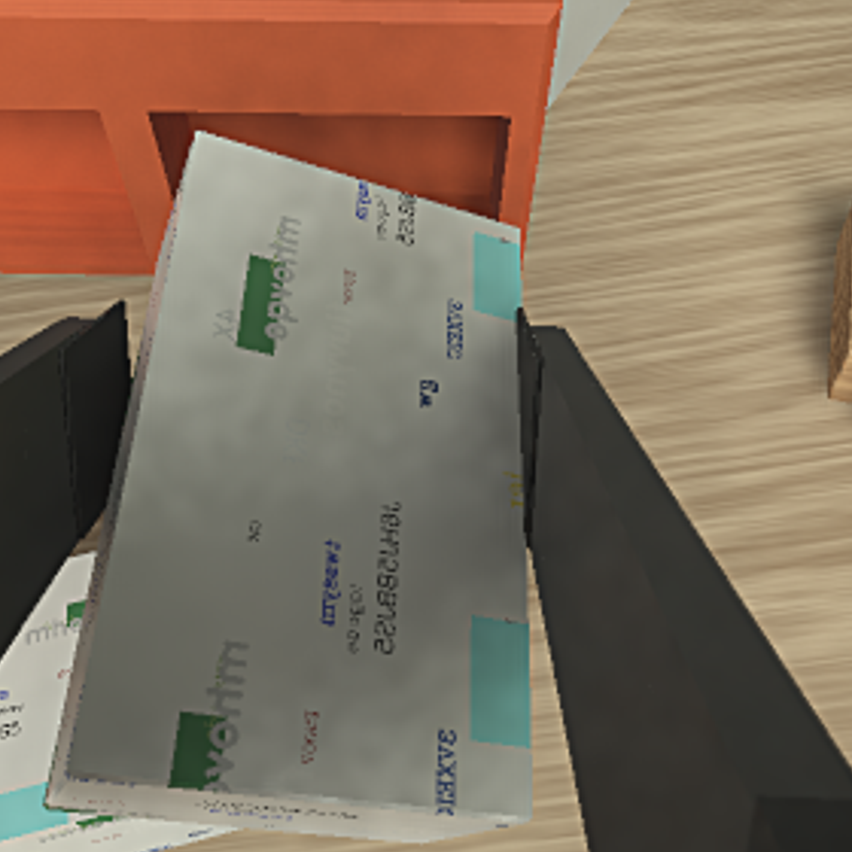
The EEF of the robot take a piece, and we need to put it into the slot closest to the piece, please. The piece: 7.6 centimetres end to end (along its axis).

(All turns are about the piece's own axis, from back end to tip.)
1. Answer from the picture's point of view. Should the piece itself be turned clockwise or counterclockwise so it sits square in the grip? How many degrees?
22 degrees counterclockwise
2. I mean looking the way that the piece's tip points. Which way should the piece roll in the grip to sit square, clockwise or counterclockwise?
counterclockwise
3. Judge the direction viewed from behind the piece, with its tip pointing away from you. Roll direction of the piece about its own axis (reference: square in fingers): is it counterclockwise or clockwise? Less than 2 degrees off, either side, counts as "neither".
clockwise
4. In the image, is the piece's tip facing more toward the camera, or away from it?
away
